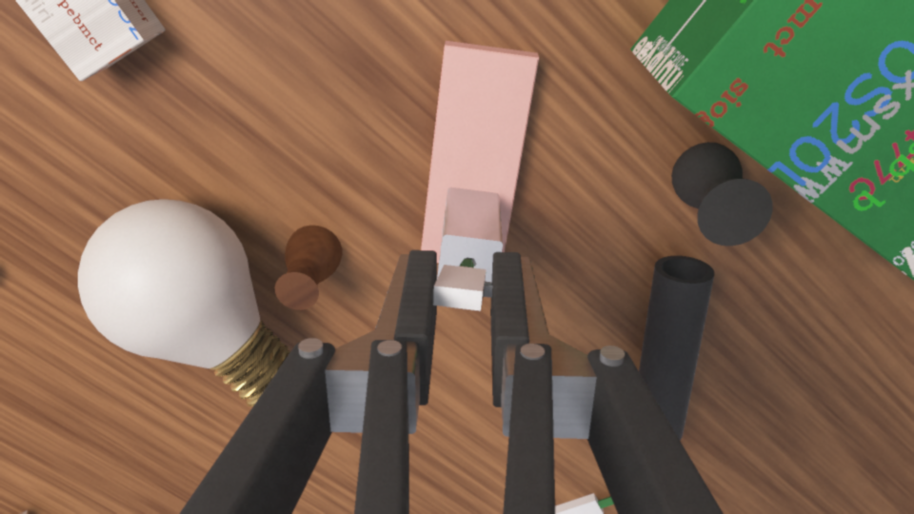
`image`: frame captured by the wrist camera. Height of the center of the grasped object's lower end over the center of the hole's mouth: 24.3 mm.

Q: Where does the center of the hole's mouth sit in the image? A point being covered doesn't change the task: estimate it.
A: [469, 263]
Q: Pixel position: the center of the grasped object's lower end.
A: [467, 264]
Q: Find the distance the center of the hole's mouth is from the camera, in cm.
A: 22.4 cm
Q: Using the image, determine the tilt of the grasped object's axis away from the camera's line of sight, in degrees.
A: 13°
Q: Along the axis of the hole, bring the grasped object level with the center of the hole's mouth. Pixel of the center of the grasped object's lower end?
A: [468, 226]
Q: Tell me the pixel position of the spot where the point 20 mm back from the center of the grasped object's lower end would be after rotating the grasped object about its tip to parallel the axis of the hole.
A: [466, 302]
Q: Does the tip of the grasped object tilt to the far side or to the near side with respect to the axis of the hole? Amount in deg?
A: far side, 16°
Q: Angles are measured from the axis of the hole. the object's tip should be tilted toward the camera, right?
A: yes
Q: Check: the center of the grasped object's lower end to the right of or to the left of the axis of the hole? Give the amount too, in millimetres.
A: left, 0.6 mm
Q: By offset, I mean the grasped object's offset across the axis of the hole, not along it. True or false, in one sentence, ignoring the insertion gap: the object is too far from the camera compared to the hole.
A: False, it is not too far from the camera.
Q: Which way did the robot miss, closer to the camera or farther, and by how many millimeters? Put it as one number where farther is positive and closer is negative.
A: -12.9 mm
